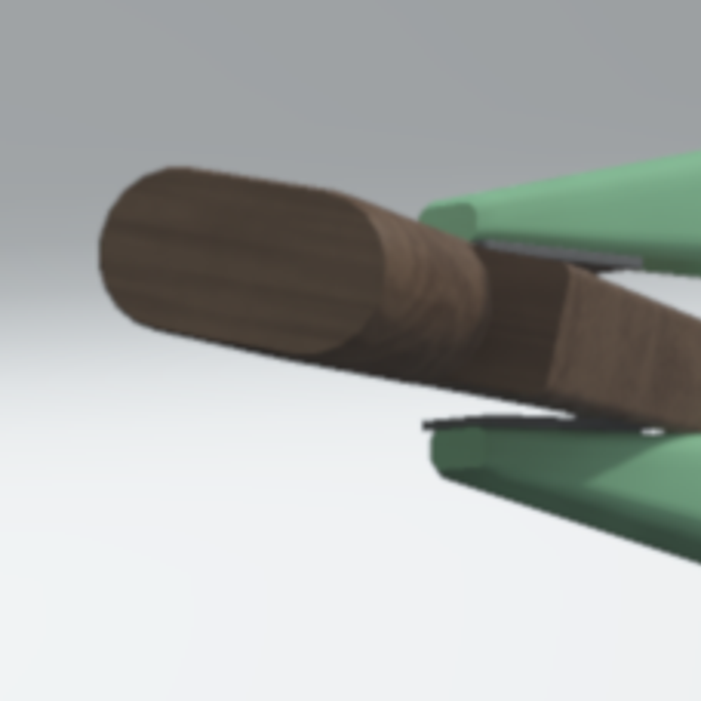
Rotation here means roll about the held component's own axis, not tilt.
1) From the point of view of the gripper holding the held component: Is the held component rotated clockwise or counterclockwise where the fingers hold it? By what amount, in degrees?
Counterclockwise, 15 deg
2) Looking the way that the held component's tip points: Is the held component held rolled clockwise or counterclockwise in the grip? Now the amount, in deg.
Counterclockwise, 15 deg
